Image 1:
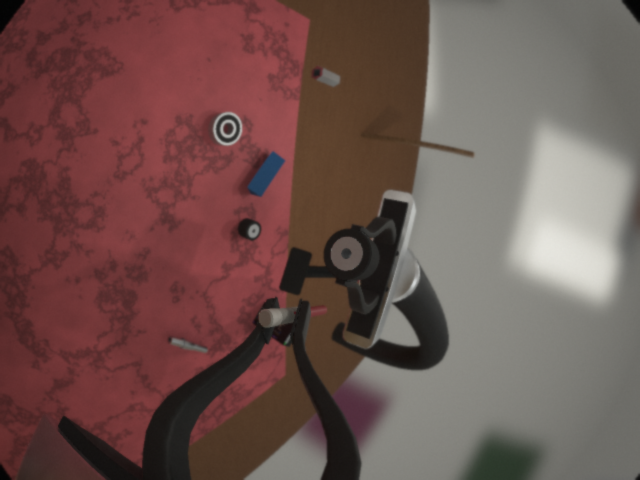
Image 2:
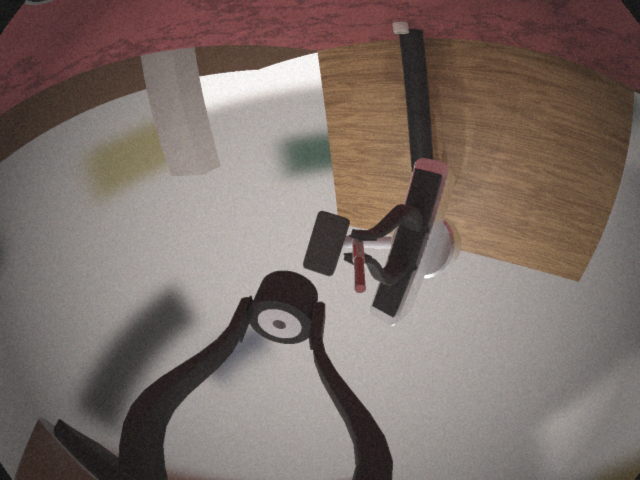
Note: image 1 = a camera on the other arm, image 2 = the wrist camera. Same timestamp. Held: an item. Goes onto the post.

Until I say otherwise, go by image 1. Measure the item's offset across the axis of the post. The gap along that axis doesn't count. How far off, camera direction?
10.7 mm too close to the camera.

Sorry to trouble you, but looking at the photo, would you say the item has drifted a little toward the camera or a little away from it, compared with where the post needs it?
toward

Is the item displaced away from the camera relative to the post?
No

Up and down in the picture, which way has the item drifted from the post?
Up

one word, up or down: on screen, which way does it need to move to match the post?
down

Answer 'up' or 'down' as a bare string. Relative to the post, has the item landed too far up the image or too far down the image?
up
